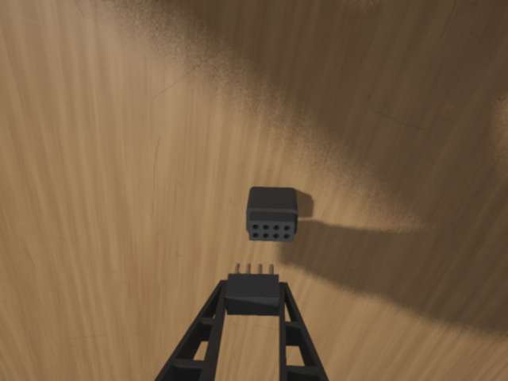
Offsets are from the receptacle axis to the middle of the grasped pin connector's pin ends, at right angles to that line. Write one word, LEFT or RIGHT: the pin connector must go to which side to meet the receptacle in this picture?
RIGHT

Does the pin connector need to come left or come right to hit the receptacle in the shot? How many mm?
Right, 6.7 mm

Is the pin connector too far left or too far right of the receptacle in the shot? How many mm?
Left, 6.7 mm

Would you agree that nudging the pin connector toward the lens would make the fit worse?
No

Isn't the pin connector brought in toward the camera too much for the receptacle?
No

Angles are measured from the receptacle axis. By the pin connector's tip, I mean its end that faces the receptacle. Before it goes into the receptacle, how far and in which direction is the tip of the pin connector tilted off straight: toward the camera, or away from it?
3° toward the camera

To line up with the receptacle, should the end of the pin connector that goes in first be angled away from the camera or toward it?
away

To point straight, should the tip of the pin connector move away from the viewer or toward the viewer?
away
